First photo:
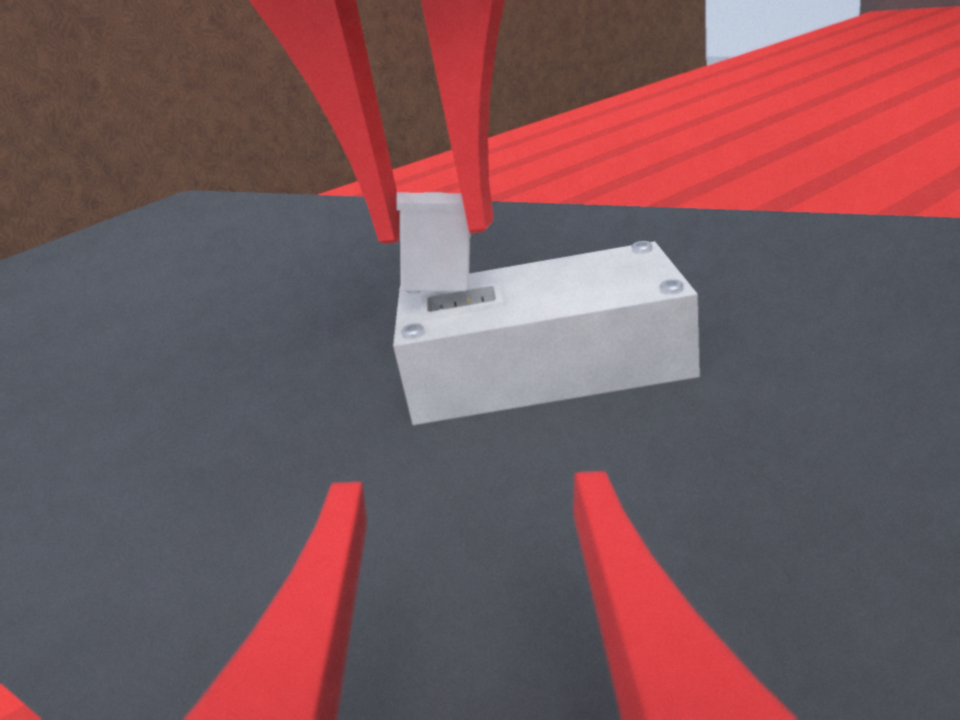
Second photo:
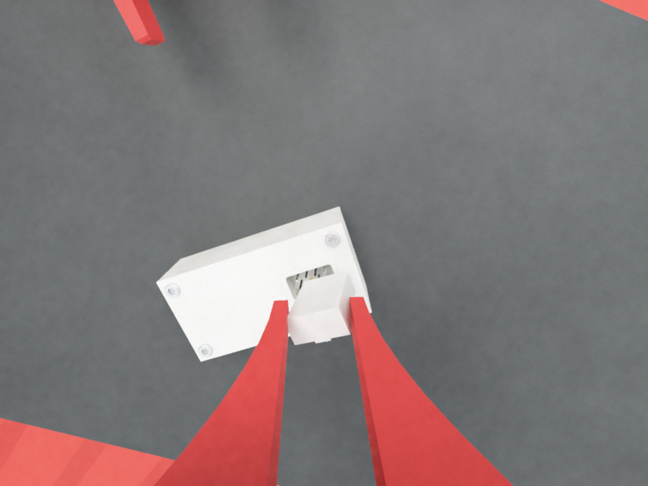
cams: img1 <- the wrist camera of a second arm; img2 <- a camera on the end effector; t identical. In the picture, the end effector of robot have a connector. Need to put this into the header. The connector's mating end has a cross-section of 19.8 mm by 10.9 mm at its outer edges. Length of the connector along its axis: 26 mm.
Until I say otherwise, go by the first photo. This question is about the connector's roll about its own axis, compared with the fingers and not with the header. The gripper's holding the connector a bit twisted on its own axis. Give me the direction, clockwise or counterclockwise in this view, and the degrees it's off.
Counterclockwise, 20.4°

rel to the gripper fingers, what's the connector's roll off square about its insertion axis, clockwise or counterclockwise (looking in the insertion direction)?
counterclockwise

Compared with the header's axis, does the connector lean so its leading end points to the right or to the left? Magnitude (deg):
11.5° left

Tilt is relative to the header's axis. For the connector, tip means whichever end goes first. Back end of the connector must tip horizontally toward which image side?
Left

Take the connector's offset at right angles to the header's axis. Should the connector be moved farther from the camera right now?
No

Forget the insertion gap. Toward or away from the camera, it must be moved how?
Toward the camera

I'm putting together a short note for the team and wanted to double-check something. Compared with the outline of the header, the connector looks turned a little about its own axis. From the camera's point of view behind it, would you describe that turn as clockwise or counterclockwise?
Counterclockwise

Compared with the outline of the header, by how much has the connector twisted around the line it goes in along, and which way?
Anticlockwise, 2.5°.

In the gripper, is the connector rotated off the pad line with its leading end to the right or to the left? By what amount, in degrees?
13.4° left
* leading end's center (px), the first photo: (434, 284)
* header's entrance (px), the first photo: (461, 298)
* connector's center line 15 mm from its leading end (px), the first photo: (434, 235)
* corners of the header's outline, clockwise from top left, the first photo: (427, 296), (493, 285), (496, 300), (426, 312)
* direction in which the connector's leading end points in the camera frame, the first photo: [-0.04, 0.89, 0.45]
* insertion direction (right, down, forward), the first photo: [0.16, 0.87, 0.47]
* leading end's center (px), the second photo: (329, 287)
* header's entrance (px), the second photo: (312, 282)
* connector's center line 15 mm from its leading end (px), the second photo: (322, 308)
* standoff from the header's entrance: 5.2 mm
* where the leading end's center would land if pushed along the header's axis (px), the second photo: (329, 281)
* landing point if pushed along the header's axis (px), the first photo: (437, 300)
